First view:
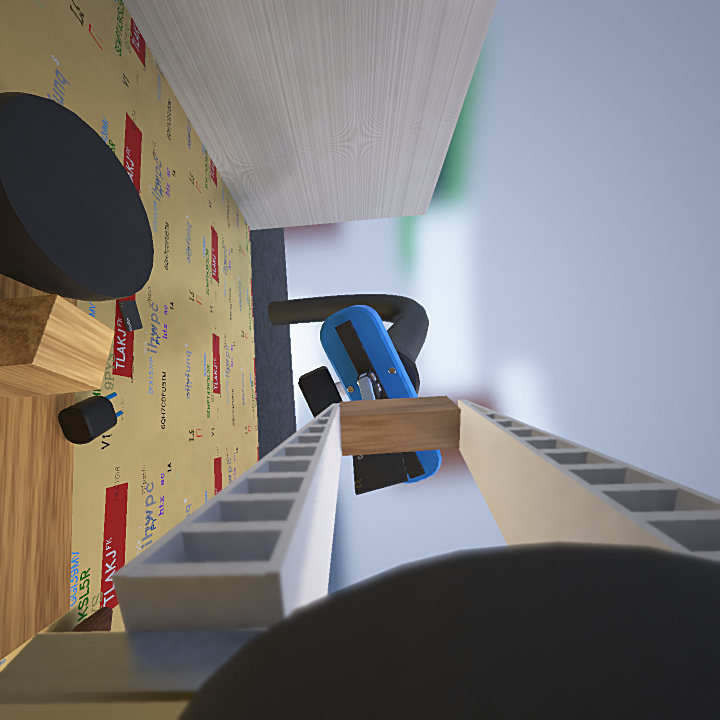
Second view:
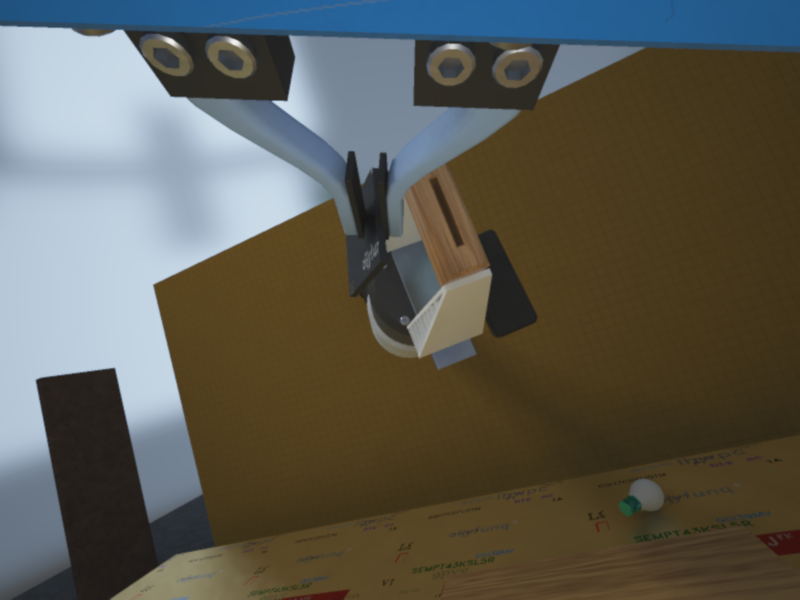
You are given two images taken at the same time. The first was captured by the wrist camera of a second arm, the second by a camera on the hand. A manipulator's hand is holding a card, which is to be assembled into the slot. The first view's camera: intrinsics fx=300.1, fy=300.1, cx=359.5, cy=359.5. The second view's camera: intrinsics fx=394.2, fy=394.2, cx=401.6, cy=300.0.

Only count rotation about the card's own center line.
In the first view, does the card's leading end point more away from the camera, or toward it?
Toward

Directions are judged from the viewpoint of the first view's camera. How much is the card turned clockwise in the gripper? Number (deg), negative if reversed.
9

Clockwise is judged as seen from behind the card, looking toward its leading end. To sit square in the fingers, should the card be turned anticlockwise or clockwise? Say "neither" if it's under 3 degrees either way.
Clockwise
